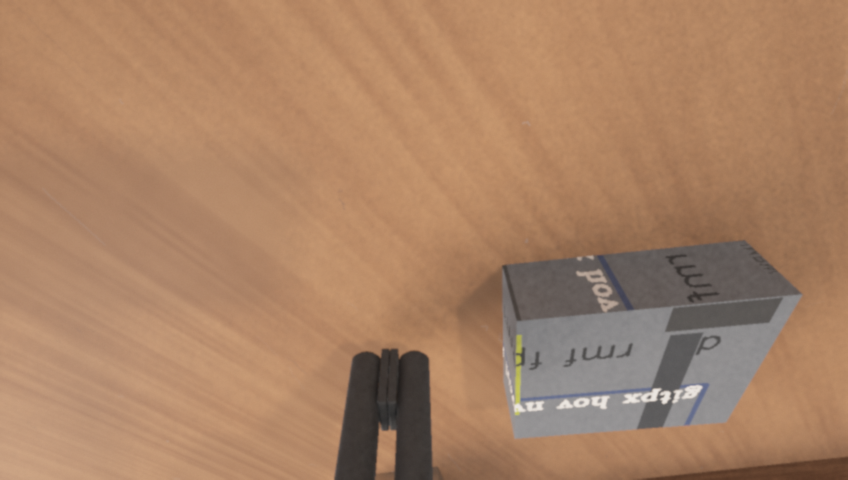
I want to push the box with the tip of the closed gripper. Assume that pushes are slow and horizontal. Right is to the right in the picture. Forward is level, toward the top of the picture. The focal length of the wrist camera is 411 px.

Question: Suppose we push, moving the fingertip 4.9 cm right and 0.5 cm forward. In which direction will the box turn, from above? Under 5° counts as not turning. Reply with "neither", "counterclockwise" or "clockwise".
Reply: neither
